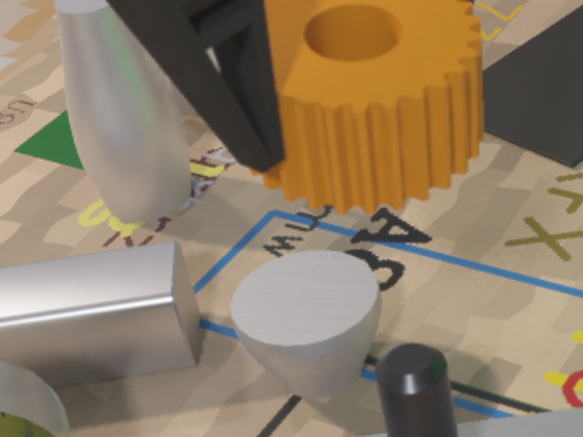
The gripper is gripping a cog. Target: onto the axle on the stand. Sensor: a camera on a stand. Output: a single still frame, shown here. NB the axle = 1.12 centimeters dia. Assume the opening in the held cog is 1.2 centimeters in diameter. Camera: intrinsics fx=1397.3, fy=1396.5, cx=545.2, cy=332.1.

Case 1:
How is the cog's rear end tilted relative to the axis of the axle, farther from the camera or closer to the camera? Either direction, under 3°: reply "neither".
Closer

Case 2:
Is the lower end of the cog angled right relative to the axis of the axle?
No

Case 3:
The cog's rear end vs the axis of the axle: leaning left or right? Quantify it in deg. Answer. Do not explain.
Right, 4°

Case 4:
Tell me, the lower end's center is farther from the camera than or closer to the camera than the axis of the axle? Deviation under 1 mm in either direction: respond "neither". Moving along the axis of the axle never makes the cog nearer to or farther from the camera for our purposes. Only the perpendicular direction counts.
Closer

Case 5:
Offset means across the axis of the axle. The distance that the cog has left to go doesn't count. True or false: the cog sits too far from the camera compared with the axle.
False
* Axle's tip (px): [409, 358]
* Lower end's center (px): [363, 133]
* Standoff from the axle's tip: 43.4 mm
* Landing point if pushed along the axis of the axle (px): [408, 377]
